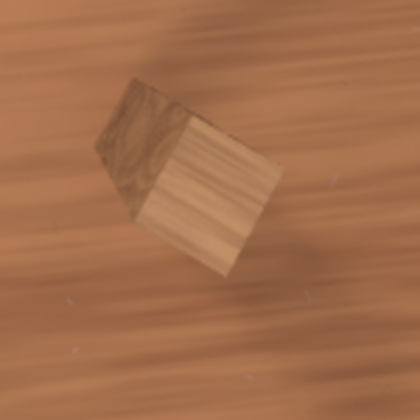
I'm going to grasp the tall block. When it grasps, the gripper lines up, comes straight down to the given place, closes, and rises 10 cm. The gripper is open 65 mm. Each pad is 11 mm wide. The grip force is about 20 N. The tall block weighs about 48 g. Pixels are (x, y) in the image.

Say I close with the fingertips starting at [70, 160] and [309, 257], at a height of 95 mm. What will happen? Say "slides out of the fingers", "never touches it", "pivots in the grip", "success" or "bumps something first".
success
